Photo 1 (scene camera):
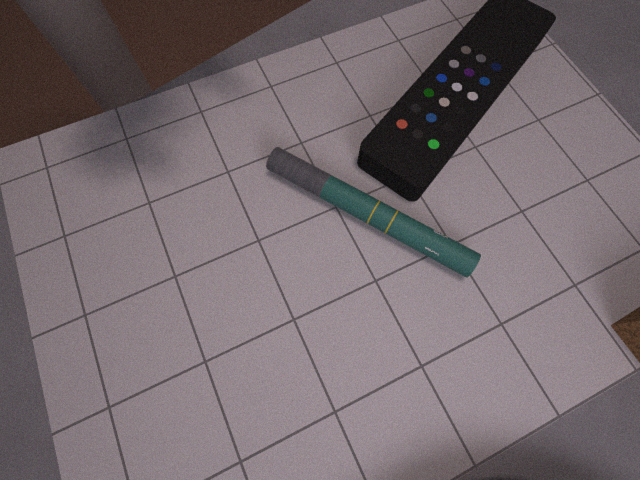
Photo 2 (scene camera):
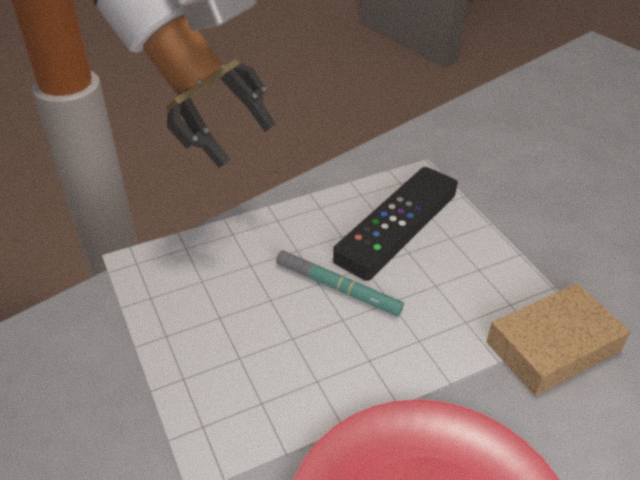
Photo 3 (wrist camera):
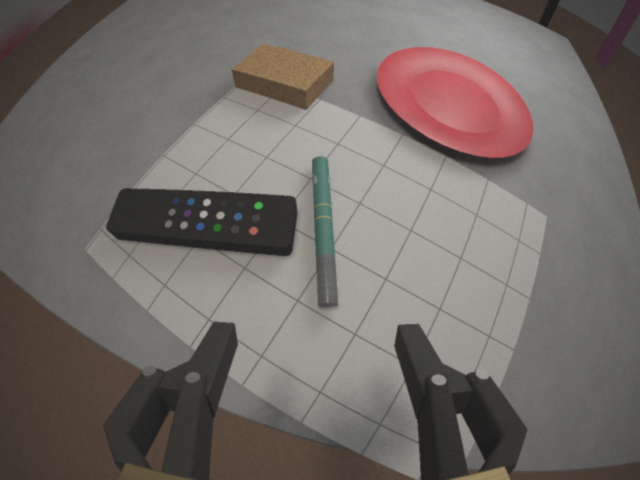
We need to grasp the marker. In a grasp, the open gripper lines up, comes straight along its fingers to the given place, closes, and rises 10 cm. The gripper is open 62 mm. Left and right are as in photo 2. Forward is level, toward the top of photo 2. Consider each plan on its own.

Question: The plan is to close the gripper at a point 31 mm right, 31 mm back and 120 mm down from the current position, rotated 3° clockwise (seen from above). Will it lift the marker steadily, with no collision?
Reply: Yes

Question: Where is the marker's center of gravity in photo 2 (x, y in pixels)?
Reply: [337, 282]

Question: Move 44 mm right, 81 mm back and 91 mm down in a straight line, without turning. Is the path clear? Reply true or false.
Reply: true

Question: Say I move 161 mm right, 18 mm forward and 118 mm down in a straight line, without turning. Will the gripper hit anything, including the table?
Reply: Yes

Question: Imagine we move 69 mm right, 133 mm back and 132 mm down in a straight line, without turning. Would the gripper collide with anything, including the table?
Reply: Yes.
